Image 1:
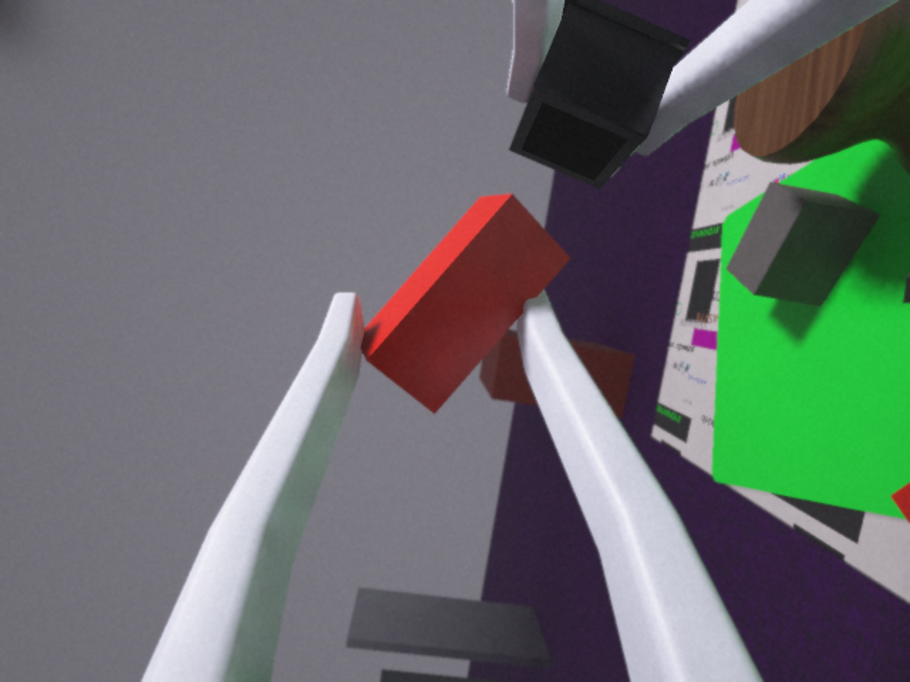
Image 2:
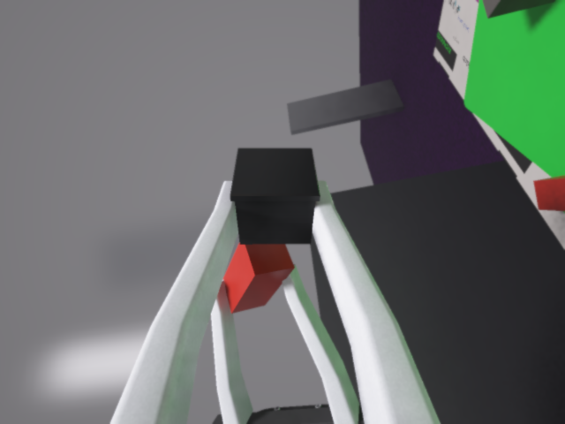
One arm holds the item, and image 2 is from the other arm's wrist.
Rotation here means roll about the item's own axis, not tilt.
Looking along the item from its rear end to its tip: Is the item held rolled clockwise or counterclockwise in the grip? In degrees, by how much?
21° clockwise

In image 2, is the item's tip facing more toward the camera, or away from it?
toward

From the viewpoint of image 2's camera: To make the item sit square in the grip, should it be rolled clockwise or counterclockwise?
clockwise

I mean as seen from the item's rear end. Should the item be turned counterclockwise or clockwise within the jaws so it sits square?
counterclockwise
